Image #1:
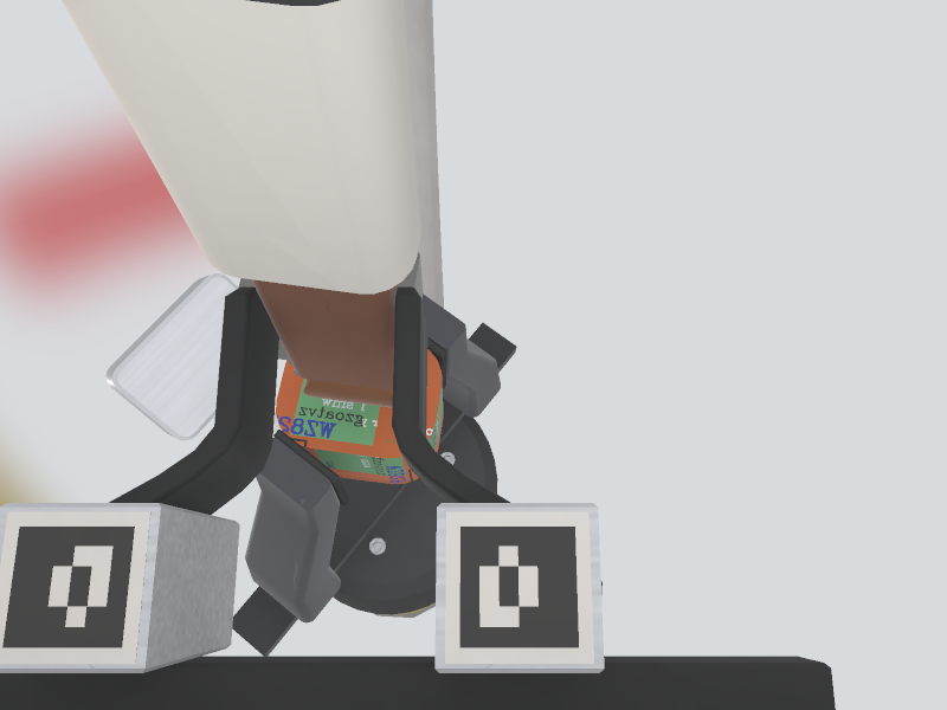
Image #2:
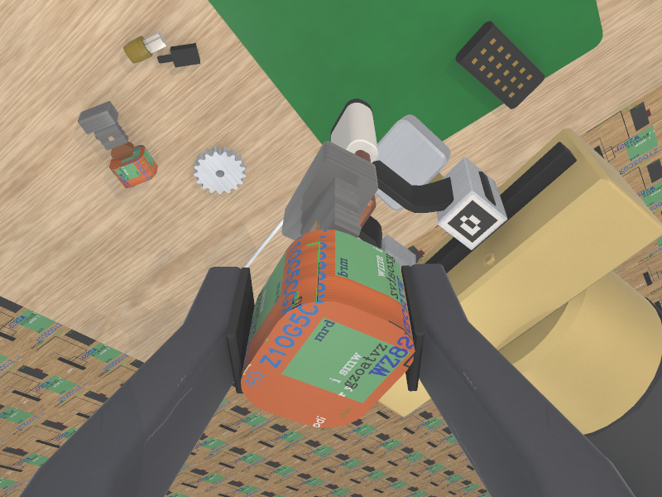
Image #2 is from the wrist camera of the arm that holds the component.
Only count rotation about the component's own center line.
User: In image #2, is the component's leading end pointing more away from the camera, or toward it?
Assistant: away

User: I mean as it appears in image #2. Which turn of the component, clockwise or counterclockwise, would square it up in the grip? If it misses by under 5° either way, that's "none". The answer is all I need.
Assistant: counterclockwise
